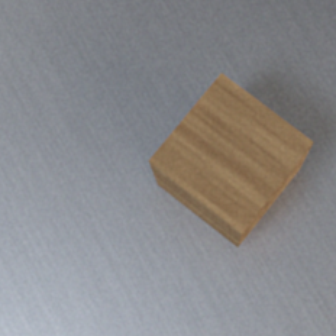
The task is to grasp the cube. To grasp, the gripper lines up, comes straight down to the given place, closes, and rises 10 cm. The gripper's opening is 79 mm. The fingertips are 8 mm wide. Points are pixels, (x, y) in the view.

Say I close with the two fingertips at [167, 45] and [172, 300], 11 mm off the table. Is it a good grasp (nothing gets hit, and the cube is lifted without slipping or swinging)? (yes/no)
no
